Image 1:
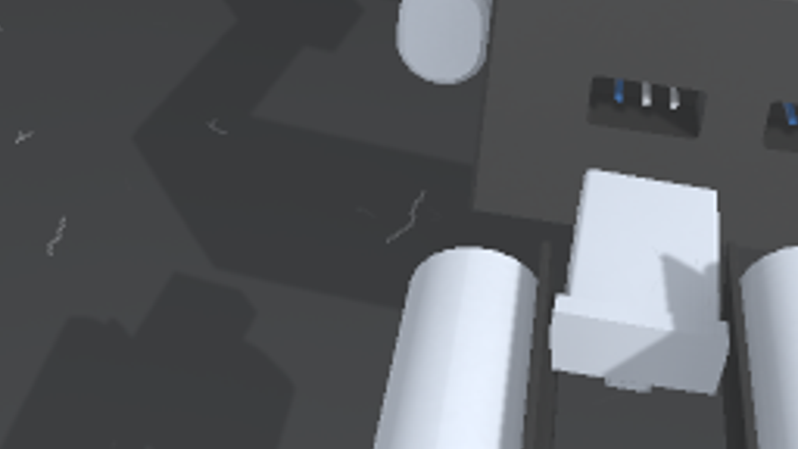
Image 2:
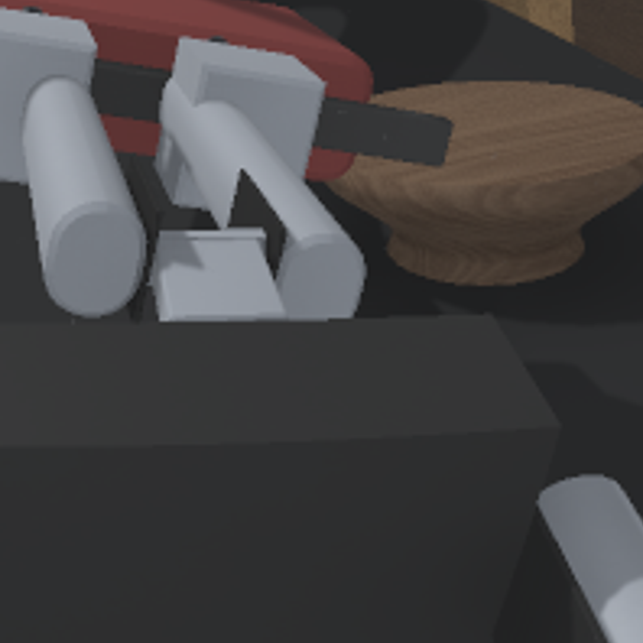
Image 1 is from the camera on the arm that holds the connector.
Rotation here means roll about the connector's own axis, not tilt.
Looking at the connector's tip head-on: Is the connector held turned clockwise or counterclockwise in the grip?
counterclockwise

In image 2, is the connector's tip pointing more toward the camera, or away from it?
toward

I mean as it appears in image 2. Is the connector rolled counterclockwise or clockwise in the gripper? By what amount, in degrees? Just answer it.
11 degrees counterclockwise

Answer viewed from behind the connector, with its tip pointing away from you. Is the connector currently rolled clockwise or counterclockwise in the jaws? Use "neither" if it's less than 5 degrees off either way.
clockwise
